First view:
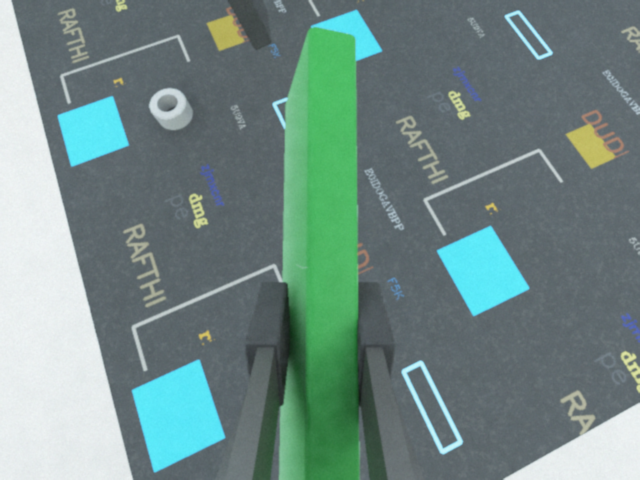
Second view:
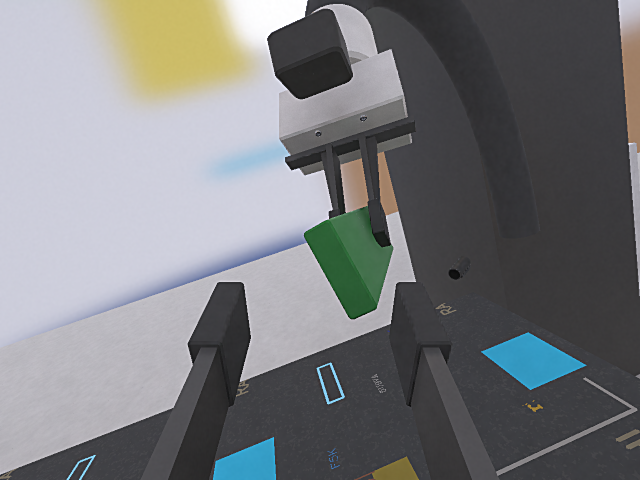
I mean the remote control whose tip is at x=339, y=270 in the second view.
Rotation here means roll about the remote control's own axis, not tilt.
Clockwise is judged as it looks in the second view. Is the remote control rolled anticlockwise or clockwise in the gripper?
anticlockwise
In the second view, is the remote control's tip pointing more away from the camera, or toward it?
toward
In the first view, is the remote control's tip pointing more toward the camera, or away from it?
away
